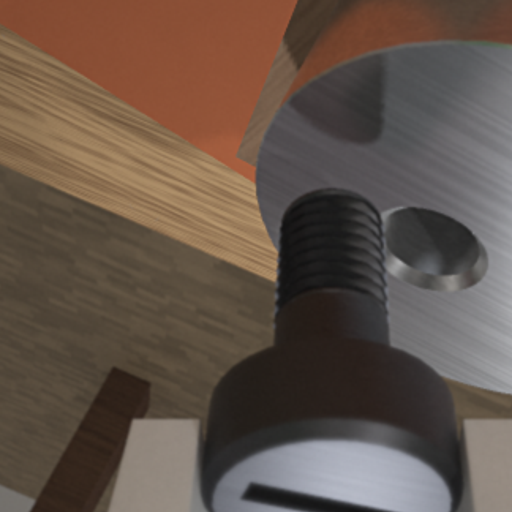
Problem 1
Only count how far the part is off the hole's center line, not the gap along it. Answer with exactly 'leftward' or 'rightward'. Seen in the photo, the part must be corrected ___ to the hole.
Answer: rightward

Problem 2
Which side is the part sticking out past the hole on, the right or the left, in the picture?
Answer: left

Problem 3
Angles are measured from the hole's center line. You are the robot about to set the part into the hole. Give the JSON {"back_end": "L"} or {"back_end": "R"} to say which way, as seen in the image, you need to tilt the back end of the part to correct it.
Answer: {"back_end": "L"}

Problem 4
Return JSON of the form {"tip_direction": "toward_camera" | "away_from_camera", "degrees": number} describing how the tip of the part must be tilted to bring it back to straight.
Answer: {"tip_direction": "toward_camera", "degrees": 13.2}

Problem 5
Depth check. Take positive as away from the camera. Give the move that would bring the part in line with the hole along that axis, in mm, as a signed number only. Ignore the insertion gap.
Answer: +11.8
